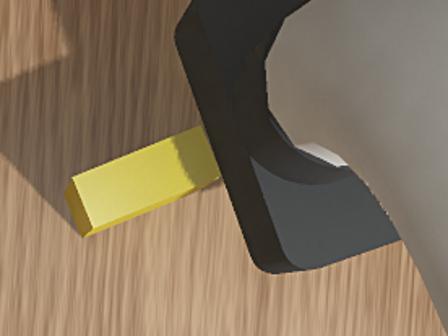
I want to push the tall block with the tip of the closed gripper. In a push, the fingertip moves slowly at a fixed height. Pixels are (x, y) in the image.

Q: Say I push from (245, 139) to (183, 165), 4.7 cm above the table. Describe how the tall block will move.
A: It slides along with almost no turn.
